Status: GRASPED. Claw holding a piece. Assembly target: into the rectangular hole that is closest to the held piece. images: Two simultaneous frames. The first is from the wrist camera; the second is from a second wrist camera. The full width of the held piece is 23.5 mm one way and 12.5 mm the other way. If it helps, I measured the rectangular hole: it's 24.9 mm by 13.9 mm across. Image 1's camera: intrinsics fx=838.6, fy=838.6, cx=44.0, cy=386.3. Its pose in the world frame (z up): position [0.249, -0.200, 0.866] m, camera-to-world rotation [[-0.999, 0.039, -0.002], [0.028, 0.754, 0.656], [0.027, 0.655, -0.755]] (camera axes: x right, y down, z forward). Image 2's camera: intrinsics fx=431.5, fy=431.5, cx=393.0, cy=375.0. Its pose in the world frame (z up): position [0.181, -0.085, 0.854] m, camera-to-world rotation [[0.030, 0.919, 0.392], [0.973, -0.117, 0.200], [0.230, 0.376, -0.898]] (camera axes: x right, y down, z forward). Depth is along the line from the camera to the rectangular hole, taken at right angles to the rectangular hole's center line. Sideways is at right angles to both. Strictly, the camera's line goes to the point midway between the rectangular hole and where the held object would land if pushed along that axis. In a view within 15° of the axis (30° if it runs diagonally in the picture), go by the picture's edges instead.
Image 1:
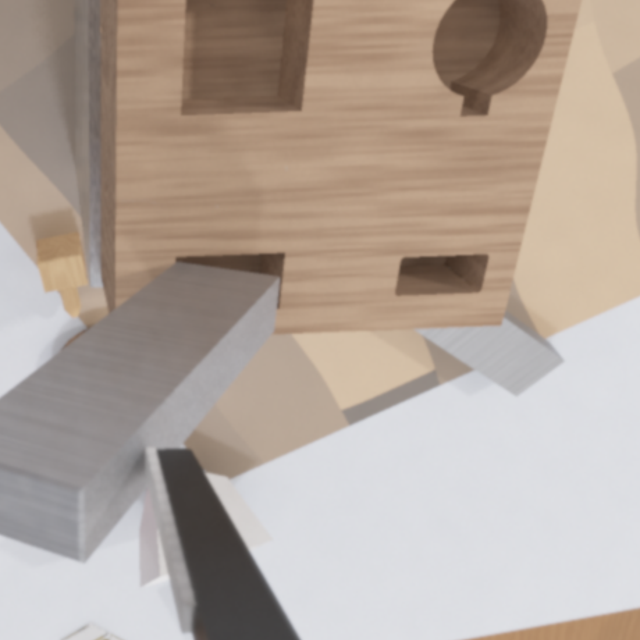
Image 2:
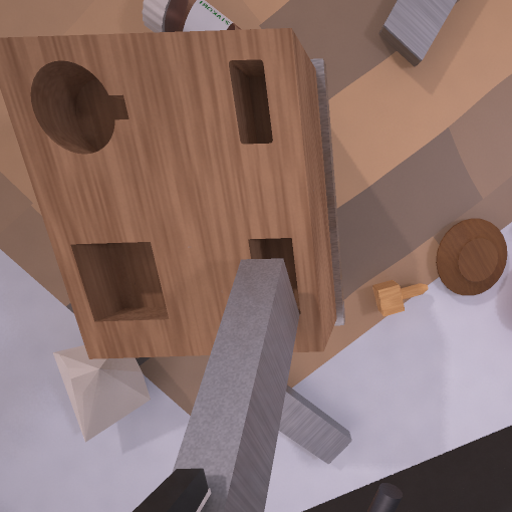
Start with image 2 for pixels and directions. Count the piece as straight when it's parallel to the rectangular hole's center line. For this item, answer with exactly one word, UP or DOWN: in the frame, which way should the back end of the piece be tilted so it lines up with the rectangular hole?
UP
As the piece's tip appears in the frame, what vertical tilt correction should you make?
Tip tilted down
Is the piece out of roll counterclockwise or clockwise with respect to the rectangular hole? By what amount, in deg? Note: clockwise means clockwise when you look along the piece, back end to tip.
0 degrees
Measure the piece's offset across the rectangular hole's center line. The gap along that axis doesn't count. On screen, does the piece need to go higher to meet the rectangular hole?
Yes
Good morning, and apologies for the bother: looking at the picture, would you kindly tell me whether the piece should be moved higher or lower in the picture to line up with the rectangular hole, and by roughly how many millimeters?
Higher, by 2 mm
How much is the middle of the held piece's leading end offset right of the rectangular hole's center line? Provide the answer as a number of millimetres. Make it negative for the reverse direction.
0
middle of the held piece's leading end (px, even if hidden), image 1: (225, 295)
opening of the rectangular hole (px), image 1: (228, 283)
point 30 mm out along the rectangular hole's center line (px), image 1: (260, 338)
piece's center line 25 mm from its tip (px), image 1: (184, 334)
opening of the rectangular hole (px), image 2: (275, 278)
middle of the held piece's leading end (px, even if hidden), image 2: (272, 287)
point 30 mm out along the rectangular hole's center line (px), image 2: (248, 299)
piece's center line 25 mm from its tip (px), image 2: (257, 348)
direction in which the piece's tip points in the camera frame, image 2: [0.00, -0.81, 0.59]
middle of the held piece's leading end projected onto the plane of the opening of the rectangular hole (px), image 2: (277, 283)
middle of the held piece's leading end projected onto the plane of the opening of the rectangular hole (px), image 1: (220, 285)
